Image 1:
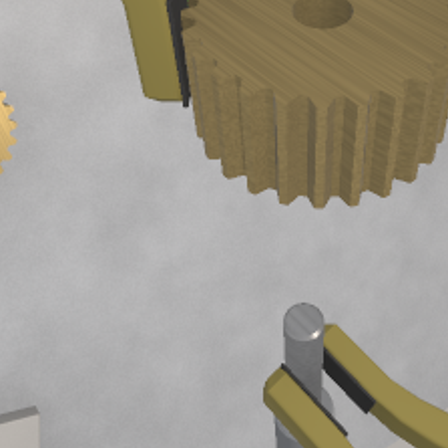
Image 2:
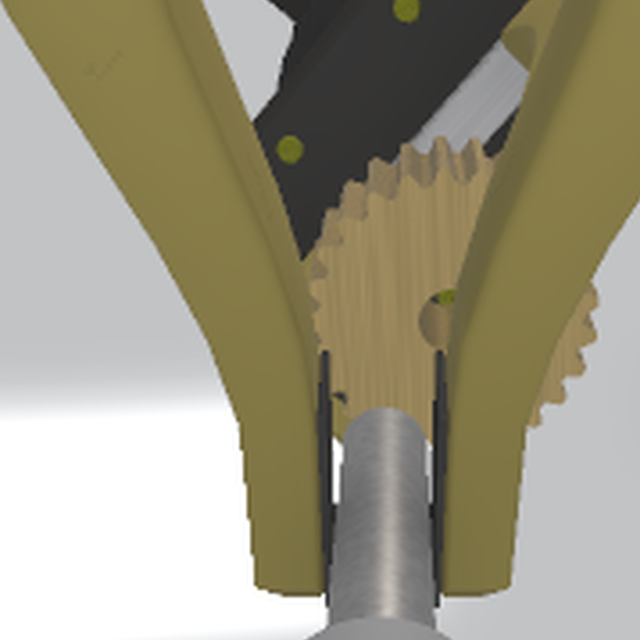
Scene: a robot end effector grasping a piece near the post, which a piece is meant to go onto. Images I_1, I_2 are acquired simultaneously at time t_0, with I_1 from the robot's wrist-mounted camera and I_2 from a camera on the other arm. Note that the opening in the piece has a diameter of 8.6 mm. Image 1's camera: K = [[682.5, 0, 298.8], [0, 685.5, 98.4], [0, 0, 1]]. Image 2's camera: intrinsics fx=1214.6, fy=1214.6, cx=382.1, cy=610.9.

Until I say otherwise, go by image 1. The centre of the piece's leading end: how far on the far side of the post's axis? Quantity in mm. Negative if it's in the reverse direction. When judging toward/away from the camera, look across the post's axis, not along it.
9

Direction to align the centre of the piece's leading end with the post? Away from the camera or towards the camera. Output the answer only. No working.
towards

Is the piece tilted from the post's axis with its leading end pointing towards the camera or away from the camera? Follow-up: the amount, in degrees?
0°

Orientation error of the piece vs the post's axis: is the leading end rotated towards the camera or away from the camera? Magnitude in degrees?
0°
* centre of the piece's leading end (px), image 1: (319, 109)
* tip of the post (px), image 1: (303, 320)
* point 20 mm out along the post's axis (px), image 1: (303, 262)
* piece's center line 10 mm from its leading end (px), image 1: (321, 61)
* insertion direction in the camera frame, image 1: [0.01, 0.73, 0.68]
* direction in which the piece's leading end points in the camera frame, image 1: [0.00, 0.73, 0.68]
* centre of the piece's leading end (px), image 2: (451, 321)
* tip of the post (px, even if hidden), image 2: (384, 444)
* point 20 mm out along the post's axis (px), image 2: (385, 368)
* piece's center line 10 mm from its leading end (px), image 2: (448, 297)
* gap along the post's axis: 49 mm
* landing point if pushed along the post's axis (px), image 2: (469, 486)
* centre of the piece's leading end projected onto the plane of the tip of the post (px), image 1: (316, 278)
